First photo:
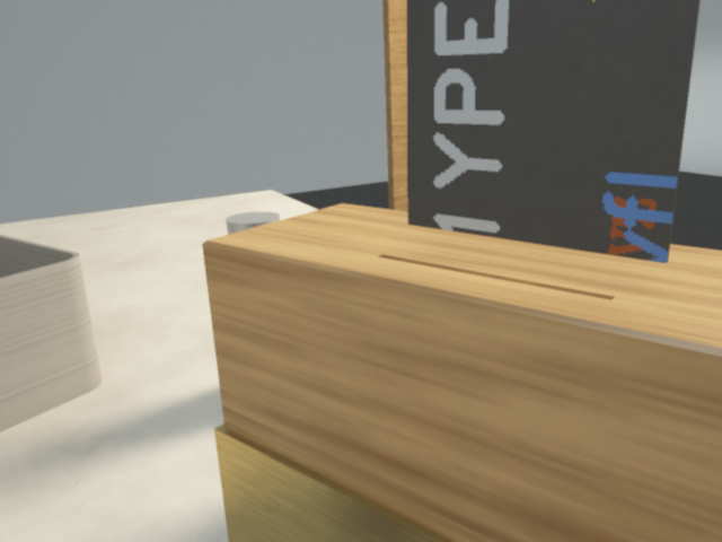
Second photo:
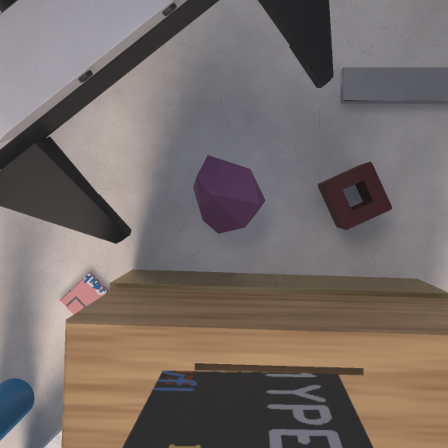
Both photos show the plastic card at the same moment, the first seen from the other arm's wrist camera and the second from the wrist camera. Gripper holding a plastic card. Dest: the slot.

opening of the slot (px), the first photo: (481, 274)
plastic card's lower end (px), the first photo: (521, 241)
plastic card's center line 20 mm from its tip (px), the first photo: (526, 138)
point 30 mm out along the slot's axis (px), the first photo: (483, 130)
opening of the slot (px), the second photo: (279, 369)
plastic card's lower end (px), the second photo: (250, 373)
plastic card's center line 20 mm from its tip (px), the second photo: (249, 401)
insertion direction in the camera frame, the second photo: [-0.01, 0.00, 1.00]
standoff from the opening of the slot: 8.9 mm
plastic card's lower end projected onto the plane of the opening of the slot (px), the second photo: (250, 363)
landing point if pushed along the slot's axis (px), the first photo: (519, 284)

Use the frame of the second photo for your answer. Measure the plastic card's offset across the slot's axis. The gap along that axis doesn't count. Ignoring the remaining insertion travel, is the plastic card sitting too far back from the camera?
No.

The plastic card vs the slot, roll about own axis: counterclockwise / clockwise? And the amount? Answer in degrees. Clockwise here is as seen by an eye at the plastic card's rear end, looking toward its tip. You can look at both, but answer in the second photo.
1 deg counterclockwise

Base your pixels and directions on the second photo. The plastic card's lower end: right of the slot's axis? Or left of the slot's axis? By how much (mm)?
9.3 mm left

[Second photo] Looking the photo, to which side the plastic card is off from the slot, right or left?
Left
